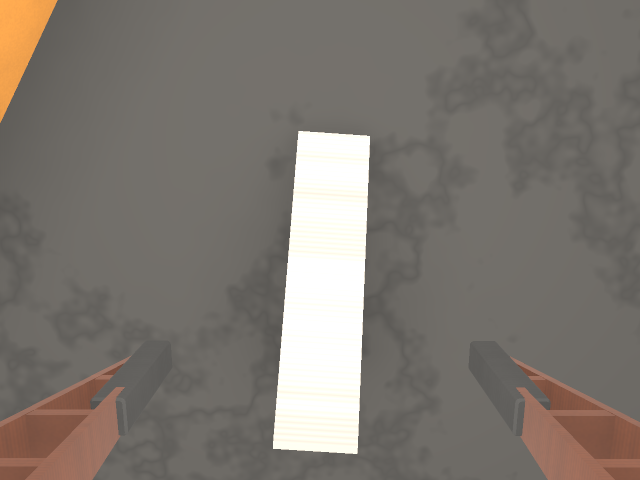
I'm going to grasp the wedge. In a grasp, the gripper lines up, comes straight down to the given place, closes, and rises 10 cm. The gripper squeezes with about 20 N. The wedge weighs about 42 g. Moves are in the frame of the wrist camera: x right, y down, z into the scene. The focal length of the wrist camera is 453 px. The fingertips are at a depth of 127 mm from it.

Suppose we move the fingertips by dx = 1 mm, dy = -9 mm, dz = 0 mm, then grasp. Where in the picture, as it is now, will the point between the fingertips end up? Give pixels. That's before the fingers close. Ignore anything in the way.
[323, 321]

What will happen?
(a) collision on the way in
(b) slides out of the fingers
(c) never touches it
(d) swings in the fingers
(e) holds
c

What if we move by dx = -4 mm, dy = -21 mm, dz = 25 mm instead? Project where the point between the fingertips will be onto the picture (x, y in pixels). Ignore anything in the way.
[307, 272]
